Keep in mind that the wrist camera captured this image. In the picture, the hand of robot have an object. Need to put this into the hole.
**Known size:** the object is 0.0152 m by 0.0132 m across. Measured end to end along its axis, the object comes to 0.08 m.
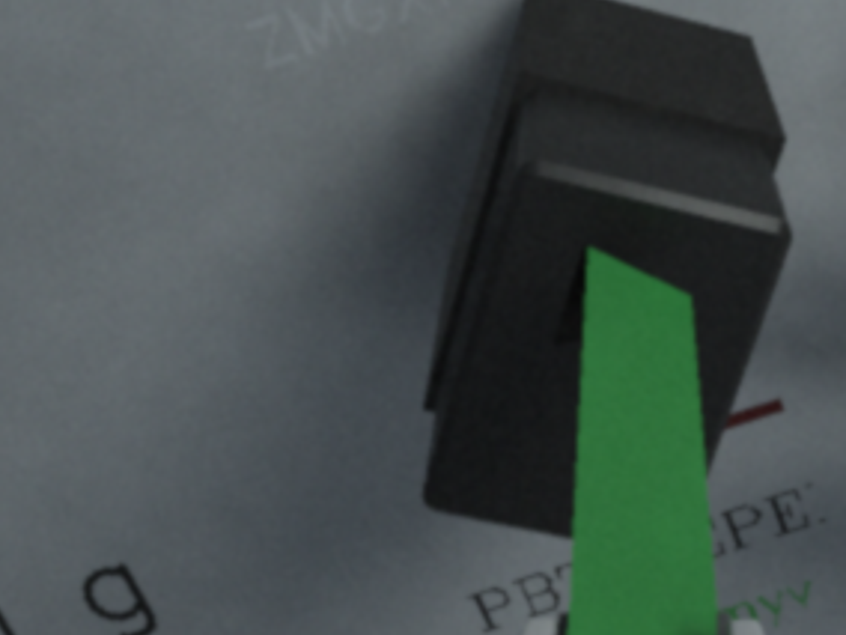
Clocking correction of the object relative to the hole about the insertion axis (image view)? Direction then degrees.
CW 17.3 deg

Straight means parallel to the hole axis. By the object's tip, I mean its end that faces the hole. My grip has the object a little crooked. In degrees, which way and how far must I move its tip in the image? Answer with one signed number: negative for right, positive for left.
1.8°

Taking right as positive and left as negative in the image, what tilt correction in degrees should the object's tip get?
-1.8°

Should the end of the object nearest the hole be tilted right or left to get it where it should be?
left

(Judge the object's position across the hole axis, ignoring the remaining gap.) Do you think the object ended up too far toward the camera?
Yes

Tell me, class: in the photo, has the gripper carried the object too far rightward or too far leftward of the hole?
It has carried it too far rightward.
